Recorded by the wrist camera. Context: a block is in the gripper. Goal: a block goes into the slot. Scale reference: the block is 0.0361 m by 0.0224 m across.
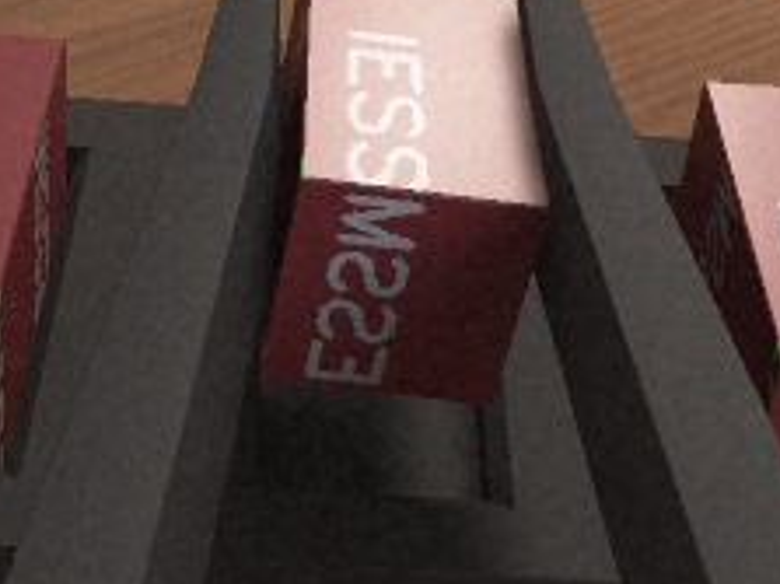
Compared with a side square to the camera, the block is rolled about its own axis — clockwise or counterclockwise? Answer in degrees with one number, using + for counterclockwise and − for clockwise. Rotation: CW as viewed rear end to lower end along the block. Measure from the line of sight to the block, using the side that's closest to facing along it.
12
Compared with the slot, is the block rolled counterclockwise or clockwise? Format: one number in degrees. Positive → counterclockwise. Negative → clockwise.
0
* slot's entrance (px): (373,314)
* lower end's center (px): (373,236)
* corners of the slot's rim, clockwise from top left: (275,172), (469,185), (492,488), (254,473)
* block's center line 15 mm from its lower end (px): (398,131)
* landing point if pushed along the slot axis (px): (363,319)
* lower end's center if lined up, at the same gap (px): (383,230)
